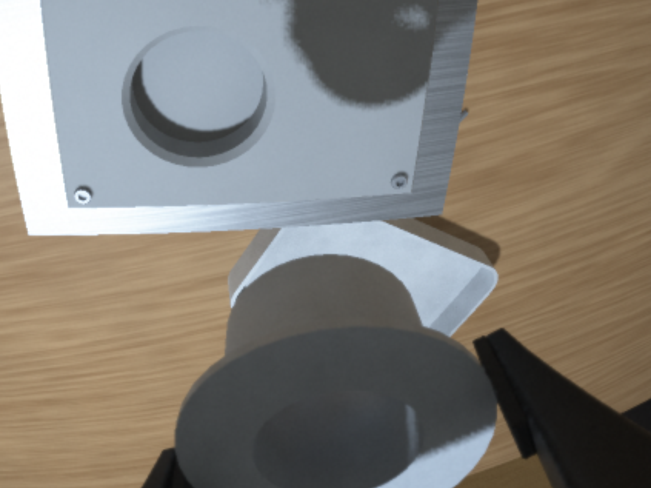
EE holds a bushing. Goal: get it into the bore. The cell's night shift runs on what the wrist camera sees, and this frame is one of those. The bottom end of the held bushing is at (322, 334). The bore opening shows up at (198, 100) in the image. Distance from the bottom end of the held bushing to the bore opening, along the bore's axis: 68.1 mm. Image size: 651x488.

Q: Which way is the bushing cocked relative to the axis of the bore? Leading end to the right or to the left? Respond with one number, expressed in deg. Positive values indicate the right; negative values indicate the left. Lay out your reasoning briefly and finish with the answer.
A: Leading end at (322, 334)
20 mm back along its center line: (333, 411)
If it were straight, that would be at (346, 421)
The difference has a component of 11.8 px to the left
At about 6.37 px/mm, that's 11.8 / 6.37 = 1.9 mm
Its rear end leans asin(1.9 / 20) = 5° that way, so its leading end points to the right
Answer: 5
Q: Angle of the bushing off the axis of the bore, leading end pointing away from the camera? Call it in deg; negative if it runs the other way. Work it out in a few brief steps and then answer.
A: Leading end at (322, 334)
20 mm back along its center line: (333, 411)
If it were straight, that would be at (346, 421)
The difference has a component of 10.6 px nearer to the camera
At about 3.37 px/mm, that's 10.6 / 3.37 = 3.1 mm
Its rear end leans asin(3.1 / 20) = 9° that way, so its leading end points further from the camera
Answer: 9
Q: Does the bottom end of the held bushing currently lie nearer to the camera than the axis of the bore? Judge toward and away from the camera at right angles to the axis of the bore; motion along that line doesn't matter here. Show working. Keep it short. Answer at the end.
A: Leading end at (322, 334), bore at (198, 100)
Gap along the axis ≈ 68.1 mm
Pushed straight in, it lands at (273, 154)
Its miss has a component of 66.4 px further from the camera
Scale that way ≈ 3.31 px/mm
Offset = 66.4 / 3.31 = 20.1 mm
Answer: no
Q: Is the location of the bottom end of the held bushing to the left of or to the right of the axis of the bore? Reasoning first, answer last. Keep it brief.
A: Leading end at (322, 334), bore at (198, 100)
Gap along the axis ≈ 68.1 mm
Pushed straight in, it lands at (273, 154)
Its miss has a component of 64.0 px to the right
Scale that way ≈ 3.72 px/mm
Offset = 64.0 / 3.72 = 17.2 mm
Answer: right
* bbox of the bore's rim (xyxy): [129, 33, 267, 160]
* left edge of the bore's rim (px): (130, 112)
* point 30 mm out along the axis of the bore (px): (201, 156)
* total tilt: 11°
